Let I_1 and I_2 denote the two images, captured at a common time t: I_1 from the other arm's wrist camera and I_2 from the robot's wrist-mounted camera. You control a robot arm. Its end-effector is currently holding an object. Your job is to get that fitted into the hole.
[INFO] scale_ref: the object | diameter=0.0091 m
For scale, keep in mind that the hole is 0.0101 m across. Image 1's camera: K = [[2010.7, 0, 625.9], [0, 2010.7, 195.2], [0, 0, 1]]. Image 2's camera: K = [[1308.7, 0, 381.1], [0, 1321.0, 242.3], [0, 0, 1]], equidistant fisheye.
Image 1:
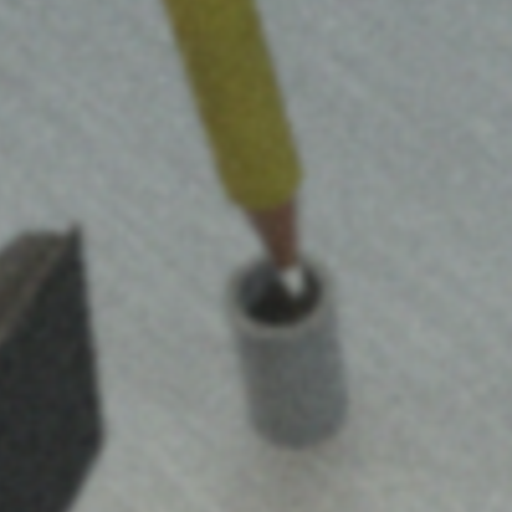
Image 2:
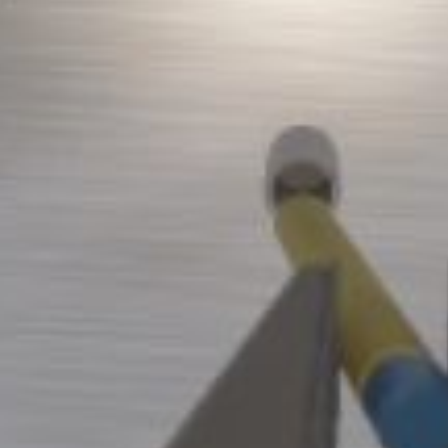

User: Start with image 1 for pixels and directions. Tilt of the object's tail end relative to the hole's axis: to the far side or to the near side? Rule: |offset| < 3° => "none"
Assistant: far side
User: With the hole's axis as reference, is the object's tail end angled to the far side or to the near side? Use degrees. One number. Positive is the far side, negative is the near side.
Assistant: +7
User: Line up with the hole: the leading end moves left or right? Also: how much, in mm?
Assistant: left, 1.9 mm
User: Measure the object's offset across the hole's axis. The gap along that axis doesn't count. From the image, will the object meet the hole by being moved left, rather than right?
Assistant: Yes
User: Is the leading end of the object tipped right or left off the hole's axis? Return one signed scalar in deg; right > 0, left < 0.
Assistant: +5
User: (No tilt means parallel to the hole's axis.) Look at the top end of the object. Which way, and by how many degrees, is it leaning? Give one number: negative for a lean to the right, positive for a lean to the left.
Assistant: +5°
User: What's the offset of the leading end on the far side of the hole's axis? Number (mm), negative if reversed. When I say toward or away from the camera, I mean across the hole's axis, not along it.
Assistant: -1.8
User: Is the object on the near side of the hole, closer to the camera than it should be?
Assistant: Yes
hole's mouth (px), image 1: (279, 292)
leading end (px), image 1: (295, 290)
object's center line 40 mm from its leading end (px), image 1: (219, 35)
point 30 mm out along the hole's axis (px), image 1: (252, 128)
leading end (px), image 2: (286, 196)
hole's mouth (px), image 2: (302, 190)
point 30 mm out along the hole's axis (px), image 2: (301, 238)
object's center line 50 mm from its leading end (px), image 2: (339, 285)
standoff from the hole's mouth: 2.3 mm
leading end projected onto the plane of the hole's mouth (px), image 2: (286, 193)
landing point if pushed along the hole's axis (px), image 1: (297, 302)
